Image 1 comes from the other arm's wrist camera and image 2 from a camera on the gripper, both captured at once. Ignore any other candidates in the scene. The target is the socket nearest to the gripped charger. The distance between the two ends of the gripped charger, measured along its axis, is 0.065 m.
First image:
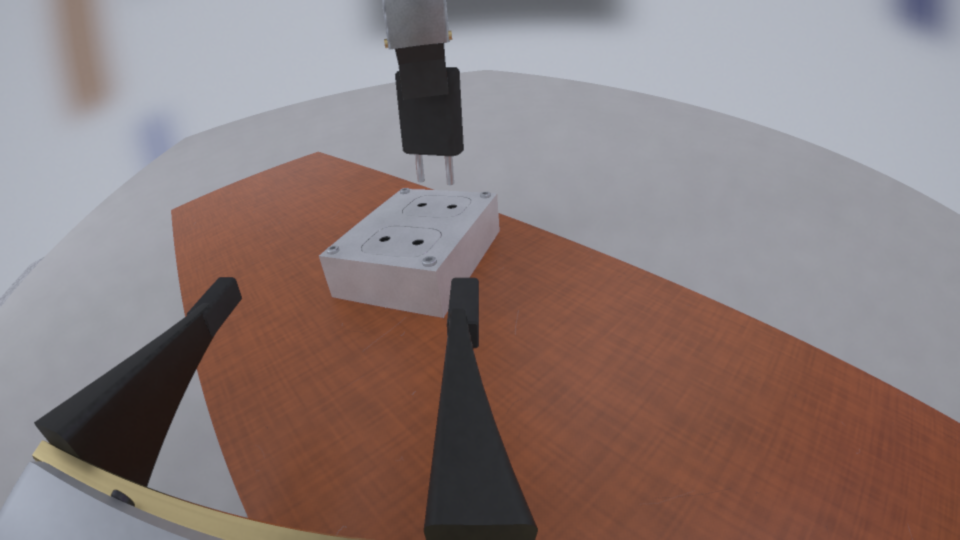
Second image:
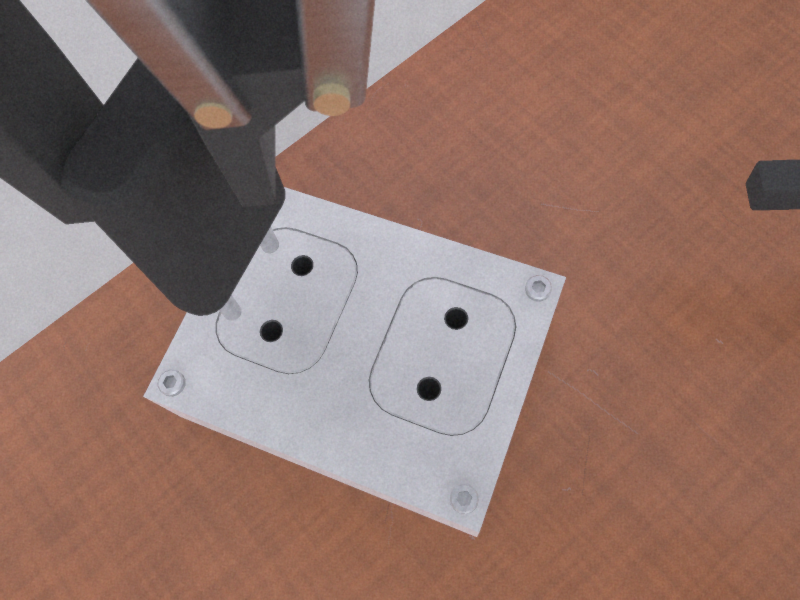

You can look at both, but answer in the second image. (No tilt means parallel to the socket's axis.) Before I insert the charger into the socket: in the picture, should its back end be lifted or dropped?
Dropped
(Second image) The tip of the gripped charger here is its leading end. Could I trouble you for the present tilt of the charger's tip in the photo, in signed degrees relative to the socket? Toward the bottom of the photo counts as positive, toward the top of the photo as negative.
+2°
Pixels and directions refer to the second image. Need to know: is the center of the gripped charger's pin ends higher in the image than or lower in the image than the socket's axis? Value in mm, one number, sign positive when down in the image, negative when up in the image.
-0.5
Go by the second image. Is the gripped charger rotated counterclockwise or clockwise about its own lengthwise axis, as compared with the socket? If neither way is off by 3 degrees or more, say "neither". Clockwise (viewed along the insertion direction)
neither
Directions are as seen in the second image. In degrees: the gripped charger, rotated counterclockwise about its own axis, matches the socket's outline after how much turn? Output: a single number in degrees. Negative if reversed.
2
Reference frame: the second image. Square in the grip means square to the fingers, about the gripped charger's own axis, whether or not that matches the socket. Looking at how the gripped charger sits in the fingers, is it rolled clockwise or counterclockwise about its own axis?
clockwise
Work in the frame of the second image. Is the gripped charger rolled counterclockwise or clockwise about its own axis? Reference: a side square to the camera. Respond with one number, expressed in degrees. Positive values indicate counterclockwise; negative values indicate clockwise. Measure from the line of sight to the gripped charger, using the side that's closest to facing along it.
33
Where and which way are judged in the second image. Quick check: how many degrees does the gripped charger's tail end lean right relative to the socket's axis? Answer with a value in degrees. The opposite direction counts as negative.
1
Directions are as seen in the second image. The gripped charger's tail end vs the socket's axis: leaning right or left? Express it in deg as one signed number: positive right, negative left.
1
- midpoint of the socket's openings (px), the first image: (436,205)
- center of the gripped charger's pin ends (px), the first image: (435,182)
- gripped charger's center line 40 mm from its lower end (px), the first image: (429,114)
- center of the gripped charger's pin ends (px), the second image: (252,279)
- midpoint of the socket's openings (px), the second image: (287,297)
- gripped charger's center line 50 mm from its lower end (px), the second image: (177,160)
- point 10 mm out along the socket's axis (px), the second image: (277,282)
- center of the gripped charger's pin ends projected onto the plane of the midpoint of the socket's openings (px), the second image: (264,296)
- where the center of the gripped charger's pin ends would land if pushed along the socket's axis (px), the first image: (438,201)
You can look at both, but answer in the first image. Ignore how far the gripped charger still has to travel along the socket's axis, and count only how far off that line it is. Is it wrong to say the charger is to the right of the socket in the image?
No
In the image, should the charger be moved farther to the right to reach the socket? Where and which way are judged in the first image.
No
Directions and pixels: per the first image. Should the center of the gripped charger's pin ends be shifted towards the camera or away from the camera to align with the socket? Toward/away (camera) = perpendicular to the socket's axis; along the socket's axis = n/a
towards
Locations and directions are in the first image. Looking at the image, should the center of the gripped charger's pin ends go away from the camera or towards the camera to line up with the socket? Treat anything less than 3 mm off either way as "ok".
towards
